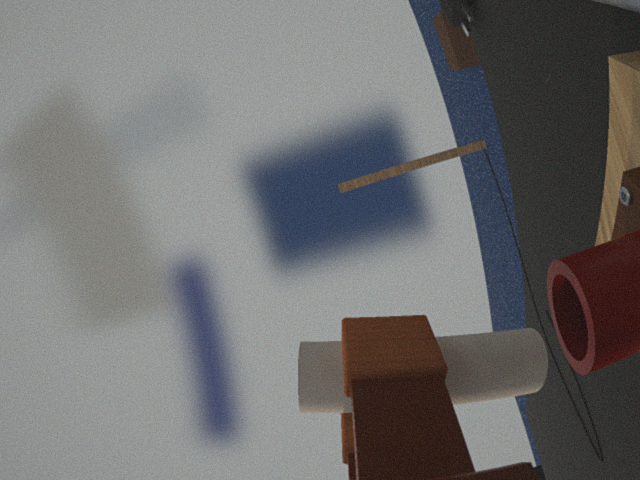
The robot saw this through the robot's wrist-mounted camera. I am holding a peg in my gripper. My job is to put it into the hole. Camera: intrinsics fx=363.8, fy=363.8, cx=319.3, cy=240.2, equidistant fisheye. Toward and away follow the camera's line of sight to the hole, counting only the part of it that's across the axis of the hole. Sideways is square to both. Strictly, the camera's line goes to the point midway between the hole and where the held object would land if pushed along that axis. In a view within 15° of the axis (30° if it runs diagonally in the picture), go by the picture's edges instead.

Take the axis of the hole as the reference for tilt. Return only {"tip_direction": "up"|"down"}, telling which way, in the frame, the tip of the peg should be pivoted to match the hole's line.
{"tip_direction": "up"}
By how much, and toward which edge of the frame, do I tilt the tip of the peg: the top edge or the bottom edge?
9° toward the top edge
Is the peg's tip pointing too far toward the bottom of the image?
Yes
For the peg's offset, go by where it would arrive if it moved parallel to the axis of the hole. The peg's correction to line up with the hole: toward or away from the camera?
Toward
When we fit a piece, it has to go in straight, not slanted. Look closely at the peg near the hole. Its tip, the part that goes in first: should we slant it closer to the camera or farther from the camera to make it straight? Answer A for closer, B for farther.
A
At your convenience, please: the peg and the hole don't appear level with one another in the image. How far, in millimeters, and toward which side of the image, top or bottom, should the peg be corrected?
Toward the top, 9.0 mm
